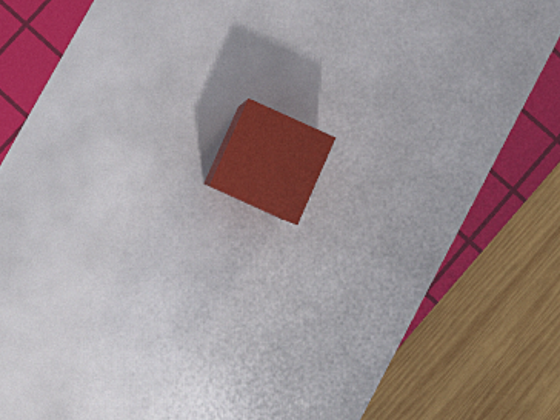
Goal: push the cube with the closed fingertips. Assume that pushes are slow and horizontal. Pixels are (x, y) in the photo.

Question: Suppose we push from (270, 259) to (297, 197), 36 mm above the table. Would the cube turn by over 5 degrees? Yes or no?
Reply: Yes
